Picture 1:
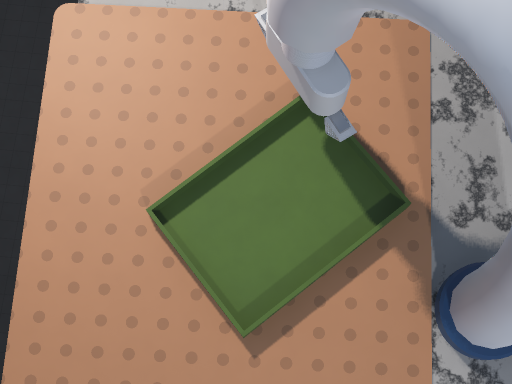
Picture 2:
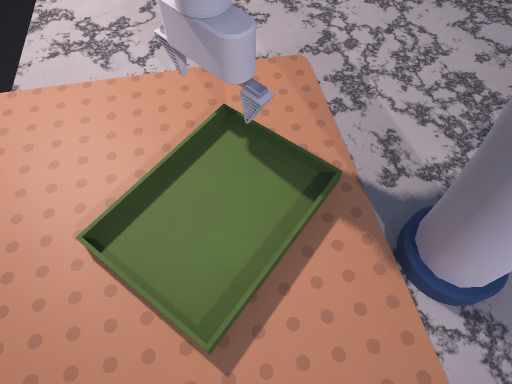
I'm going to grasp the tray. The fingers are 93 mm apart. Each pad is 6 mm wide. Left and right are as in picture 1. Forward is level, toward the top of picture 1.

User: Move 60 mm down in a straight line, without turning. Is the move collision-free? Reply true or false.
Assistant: false
